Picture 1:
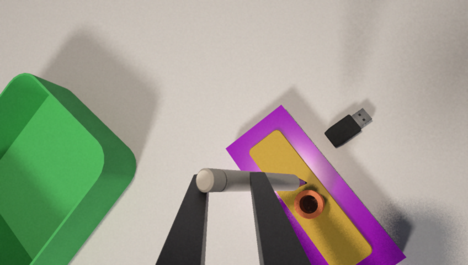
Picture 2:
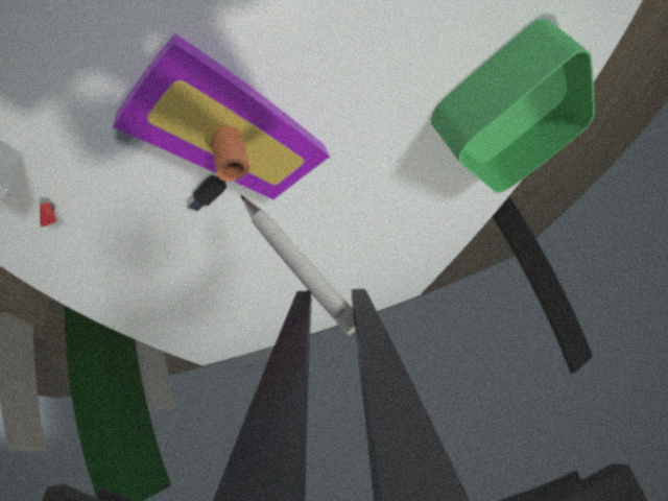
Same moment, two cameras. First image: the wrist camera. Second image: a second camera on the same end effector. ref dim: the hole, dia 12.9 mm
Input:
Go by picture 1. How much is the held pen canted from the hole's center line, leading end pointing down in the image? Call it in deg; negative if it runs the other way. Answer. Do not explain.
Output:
-2
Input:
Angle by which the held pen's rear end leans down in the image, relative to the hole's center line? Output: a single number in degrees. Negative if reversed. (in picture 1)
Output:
+2
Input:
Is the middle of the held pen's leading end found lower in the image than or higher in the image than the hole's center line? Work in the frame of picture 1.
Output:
Higher
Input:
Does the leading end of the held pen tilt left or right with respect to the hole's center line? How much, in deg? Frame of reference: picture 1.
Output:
20 degrees right
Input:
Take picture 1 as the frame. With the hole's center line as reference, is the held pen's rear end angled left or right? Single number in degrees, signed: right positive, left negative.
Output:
-20
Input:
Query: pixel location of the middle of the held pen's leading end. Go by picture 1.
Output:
(306, 182)
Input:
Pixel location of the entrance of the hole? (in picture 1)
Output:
(308, 204)
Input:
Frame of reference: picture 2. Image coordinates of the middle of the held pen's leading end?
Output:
(240, 195)
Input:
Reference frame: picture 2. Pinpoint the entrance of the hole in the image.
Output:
(233, 170)
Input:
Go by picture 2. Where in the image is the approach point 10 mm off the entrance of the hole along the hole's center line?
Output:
(236, 182)
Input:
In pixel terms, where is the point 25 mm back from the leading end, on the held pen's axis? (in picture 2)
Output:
(262, 221)
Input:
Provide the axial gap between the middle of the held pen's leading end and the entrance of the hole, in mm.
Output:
8.5
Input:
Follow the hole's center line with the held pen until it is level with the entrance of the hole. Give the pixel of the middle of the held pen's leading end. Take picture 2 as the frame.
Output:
(238, 185)
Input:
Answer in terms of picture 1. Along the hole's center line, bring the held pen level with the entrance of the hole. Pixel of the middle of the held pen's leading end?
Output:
(307, 183)
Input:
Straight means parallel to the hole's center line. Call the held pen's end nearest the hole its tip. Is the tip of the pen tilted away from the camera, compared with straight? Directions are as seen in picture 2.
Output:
Yes
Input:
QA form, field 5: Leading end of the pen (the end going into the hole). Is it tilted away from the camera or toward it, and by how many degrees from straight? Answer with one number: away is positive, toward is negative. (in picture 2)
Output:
3°
